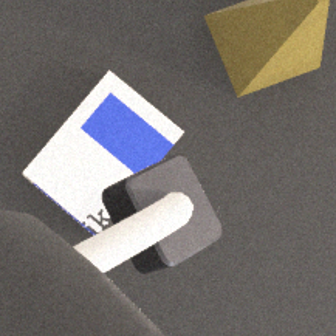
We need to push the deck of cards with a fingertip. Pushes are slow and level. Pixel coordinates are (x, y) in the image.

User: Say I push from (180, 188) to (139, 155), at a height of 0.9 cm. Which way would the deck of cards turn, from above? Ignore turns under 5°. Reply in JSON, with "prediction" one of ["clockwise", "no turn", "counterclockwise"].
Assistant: {"prediction": "counterclockwise"}
